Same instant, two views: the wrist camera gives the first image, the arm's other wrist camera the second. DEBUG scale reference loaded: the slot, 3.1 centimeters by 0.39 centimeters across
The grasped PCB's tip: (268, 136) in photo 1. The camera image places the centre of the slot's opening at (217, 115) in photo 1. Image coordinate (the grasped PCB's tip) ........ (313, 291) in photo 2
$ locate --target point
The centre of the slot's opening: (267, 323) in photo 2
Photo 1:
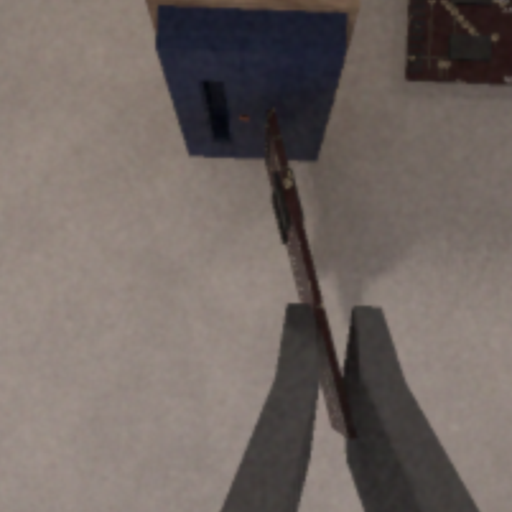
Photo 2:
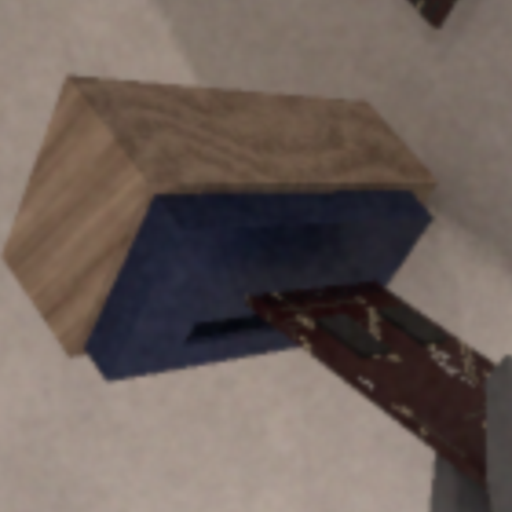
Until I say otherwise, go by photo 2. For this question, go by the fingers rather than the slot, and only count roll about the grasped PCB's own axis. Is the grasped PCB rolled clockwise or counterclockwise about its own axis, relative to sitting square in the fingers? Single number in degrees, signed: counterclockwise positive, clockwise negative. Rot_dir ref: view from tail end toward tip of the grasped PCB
0
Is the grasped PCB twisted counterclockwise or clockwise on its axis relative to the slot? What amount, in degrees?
0°
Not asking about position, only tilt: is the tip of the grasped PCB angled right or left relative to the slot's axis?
Left
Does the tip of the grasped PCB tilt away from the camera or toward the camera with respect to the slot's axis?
Away
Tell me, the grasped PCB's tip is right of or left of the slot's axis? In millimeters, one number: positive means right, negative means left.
+9.2
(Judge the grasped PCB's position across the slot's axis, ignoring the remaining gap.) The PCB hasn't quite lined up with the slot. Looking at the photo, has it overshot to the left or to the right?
It has overshot to the right.
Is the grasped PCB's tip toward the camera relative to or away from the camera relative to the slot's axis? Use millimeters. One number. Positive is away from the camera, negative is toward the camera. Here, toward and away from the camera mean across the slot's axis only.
-5.0
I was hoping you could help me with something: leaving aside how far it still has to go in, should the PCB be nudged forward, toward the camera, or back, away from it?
back
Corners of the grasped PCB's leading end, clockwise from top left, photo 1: (265, 109), (274, 107), (271, 158), (264, 160)
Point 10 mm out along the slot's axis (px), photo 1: (215, 165)
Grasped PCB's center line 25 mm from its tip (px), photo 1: (298, 255)
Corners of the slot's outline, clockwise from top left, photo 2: (196, 325), (336, 306), (326, 321), (187, 343)
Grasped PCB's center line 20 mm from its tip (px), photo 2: (401, 354)
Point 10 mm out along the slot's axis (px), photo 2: (300, 367)
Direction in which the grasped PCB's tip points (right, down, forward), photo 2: [-0.71, -0.55, 0.44]
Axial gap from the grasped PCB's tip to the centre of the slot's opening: 3.1 mm
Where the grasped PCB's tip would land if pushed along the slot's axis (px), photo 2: (303, 277)
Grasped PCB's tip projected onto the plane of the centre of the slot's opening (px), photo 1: (269, 121)
